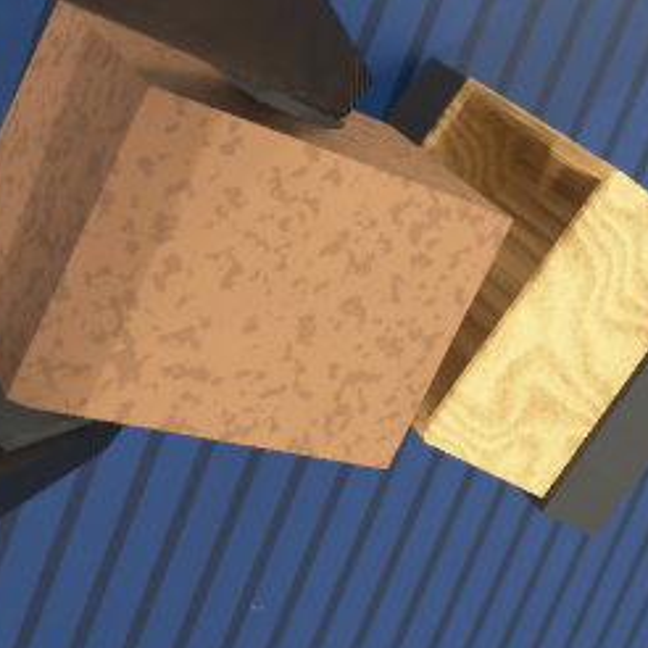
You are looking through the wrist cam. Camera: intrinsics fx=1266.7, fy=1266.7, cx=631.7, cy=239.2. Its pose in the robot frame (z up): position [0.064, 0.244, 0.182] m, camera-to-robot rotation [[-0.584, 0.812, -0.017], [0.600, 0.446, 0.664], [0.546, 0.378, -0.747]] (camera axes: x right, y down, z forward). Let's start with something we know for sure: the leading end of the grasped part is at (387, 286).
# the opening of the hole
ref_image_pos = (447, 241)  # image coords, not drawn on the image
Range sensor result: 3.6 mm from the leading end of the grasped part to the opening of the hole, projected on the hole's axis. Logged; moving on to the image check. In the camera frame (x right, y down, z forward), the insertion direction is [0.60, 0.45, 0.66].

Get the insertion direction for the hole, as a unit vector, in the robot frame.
[0.00, 1.00, 0.00]
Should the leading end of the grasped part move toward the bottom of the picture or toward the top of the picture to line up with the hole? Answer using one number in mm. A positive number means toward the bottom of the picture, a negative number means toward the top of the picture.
-7.8
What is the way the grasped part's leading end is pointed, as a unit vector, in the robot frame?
[-0.20, 0.98, -0.03]
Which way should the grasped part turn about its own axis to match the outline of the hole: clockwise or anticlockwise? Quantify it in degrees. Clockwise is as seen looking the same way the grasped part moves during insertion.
0°
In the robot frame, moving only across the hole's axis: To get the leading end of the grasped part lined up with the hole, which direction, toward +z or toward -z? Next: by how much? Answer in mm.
0.8 mm -z
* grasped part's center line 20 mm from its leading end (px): (226, 238)
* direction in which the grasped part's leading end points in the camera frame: [0.68, 0.26, 0.68]
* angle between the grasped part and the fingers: 48°
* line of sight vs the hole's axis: 55°
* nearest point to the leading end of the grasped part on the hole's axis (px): (425, 227)
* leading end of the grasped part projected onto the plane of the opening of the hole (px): (410, 299)
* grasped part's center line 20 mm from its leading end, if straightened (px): (243, 202)
